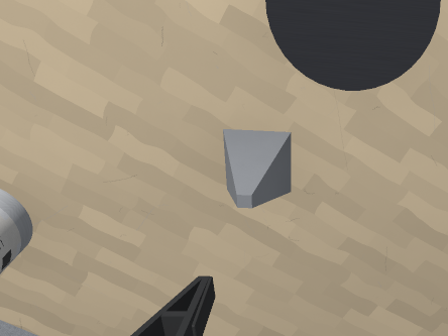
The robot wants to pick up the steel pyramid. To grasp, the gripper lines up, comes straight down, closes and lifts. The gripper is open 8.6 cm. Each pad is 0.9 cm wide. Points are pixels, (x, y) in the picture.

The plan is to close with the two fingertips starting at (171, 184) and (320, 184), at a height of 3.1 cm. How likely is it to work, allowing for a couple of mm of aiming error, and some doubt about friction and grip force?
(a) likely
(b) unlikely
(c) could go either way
a
